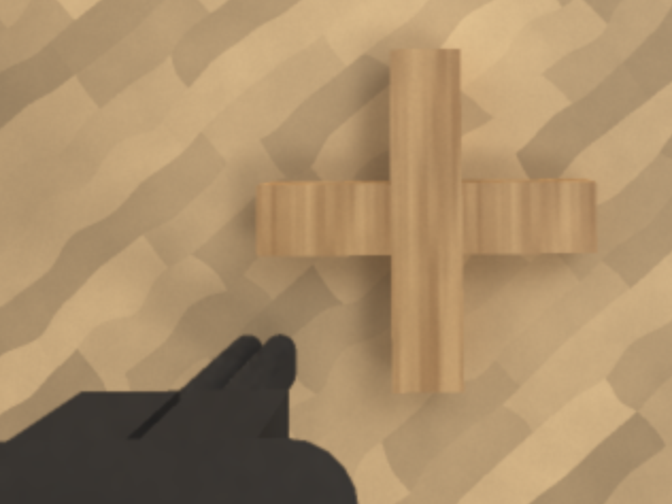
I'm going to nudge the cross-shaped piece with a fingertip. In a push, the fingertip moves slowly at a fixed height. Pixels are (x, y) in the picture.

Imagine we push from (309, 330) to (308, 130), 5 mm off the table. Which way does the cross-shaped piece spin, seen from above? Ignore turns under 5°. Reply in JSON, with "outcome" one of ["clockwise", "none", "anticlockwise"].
{"outcome": "clockwise"}
